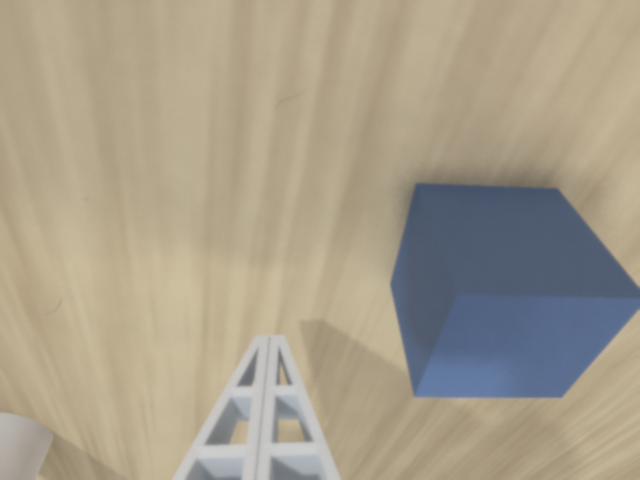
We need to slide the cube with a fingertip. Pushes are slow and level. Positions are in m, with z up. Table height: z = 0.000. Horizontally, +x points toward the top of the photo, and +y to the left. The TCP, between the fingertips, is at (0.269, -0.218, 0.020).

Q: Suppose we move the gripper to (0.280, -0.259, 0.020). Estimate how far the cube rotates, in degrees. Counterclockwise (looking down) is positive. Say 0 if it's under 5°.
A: 0

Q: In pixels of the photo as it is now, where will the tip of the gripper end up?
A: (449, 307)

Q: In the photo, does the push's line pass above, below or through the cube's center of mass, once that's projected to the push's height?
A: Through it

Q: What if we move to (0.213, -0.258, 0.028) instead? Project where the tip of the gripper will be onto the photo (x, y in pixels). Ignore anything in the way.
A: (409, 466)

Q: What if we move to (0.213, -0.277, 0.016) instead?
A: (459, 425)

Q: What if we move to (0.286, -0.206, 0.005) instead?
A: (218, 248)
